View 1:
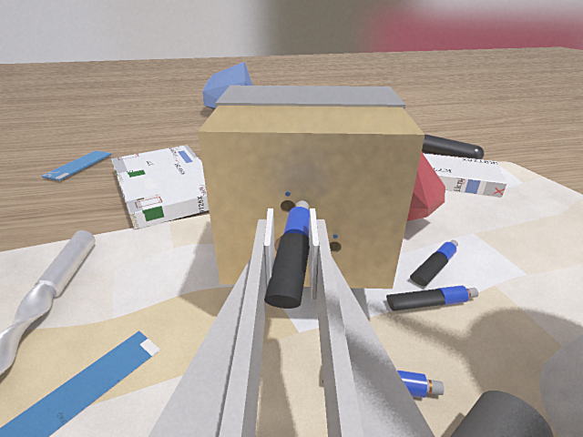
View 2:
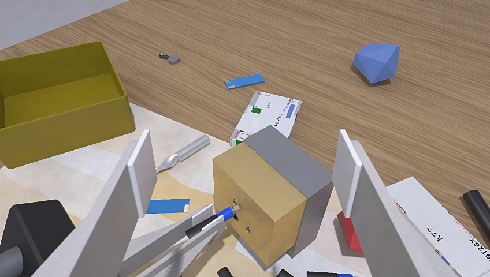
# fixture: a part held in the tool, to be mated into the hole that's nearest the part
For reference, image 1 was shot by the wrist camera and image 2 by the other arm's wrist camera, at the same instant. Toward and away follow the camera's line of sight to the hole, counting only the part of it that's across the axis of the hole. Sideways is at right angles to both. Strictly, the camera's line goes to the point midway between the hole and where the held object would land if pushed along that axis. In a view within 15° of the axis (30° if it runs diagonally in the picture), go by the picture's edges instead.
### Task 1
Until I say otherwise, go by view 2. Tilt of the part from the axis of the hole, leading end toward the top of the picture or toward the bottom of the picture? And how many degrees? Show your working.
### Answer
Leading end at [238, 207]
30 mm back along its center line: [207, 225]
If it were straight, that would be at [209, 226]
The difference has a component of 2.3 px toward the top of the picture
At about 1.25 px/mm, that's 2.3 / 1.25 = 1.8 mm
Its tail end leans asin(1.8 / 30) = 3° that way, so its leading end points toward the bottom of the picture
So: 3° down

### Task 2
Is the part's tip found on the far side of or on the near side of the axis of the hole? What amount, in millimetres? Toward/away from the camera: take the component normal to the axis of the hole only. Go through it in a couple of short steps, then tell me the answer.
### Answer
View 2: leading end at [238, 207], hole at [234, 203]
View 1: leading end at [302, 206], hole at [287, 206]
Let g be the gap along the axis, d the offset away from view 2's camera, and s the offset downward in view 2
s ≈ 4.7 mm
In view 2 it looks -0.8 mm out along the axis: 0.93 g + 0.36 d = -0.8
In view 1 it looks -0.8 mm out along the axis: 0.51 g + 0.79 d + 0.34 s = -0.8
Solving: g = 0.4 mm, d = -3.3 mm
So: 3.3 mm to the near side

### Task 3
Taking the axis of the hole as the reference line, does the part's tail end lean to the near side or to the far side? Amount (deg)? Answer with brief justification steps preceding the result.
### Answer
If it were straight, the part would be seen about 69° from end-on
It's seen about 75° from end-on
Its tail end leans 75 - 69 = 6° to the far side, so its leading end points to the near side
So: 6° to the far side
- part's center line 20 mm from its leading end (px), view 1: [295, 239]
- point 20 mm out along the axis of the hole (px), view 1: [285, 236]
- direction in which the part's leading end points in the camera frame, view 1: [0.14, -0.59, 0.80]
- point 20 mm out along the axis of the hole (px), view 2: [215, 215]
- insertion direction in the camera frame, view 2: [0.78, -0.43, 0.47]
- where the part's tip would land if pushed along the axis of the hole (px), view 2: [238, 207]
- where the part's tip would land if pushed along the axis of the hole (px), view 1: [302, 205]
